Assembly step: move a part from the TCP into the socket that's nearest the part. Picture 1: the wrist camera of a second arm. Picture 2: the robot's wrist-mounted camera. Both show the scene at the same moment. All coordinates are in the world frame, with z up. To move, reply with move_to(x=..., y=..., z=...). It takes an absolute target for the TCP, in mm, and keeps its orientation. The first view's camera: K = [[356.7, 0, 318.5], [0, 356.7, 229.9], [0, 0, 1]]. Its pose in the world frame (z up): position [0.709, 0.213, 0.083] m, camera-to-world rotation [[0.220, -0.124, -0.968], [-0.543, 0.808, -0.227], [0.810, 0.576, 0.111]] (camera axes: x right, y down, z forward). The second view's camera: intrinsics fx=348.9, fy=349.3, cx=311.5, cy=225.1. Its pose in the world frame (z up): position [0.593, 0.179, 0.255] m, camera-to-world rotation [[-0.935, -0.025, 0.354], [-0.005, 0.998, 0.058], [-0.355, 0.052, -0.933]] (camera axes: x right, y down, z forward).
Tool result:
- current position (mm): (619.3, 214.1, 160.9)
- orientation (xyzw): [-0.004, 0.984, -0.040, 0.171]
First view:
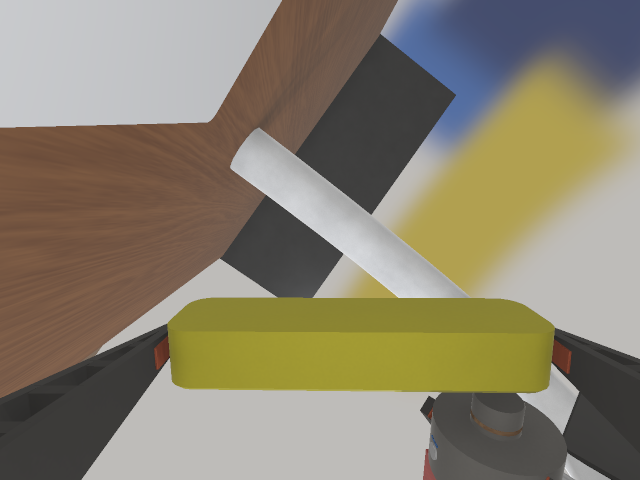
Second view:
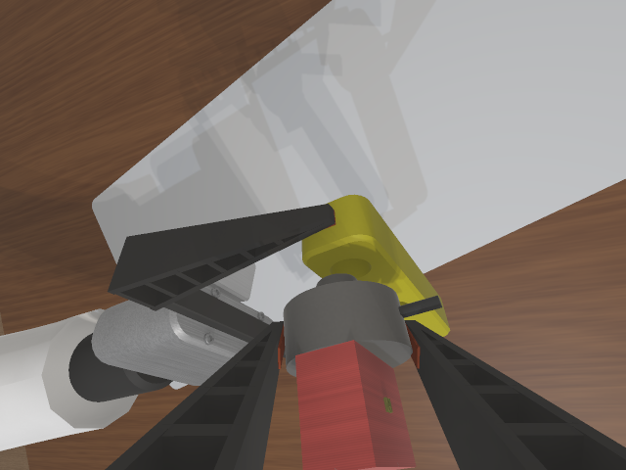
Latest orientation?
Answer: [-0.004, 0.984, -0.040, 0.171]
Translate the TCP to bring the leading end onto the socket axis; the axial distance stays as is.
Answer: move_to(x=615.3, y=215.2, z=157.6)
